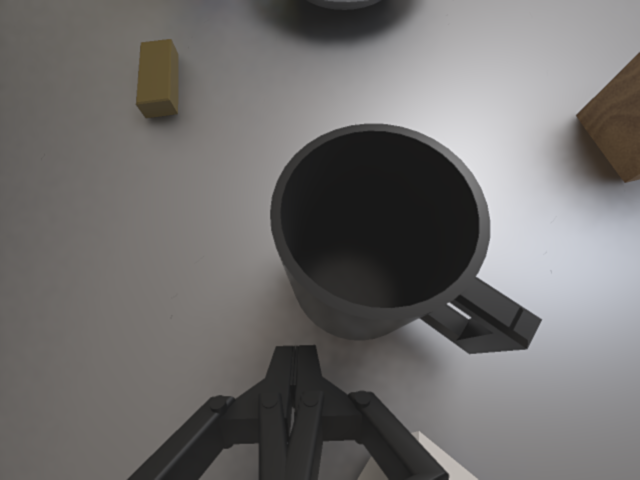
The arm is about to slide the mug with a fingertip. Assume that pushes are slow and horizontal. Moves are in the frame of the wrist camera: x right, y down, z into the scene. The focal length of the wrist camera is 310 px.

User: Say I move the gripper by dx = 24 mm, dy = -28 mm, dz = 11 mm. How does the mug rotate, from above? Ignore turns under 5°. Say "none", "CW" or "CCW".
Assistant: none
